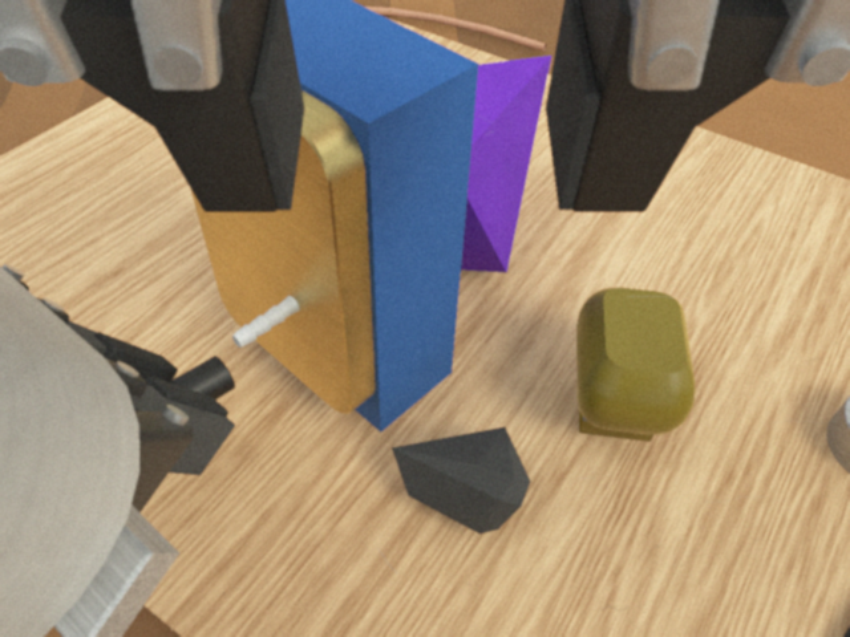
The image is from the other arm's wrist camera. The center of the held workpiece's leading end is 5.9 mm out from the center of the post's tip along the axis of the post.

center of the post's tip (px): (236, 341)
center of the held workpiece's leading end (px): (225, 371)
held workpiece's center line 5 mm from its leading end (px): (207, 382)
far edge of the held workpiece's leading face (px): (222, 373)
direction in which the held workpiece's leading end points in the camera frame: [0.75, -0.48, 0.45]
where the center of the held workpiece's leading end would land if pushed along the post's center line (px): (244, 358)
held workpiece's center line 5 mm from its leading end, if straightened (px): (208, 383)
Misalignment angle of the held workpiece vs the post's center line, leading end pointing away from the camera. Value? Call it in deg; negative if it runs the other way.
-3
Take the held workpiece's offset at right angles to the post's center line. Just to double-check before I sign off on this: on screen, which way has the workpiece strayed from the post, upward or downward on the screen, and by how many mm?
Downward, 4.6 mm
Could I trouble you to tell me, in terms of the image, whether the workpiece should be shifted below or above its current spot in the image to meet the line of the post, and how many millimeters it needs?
Above, 4.6 mm
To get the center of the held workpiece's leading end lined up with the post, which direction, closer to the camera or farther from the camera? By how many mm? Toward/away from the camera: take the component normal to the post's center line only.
2.6 mm closer
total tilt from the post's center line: 5 deg
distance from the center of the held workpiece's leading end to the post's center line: 5.3 mm
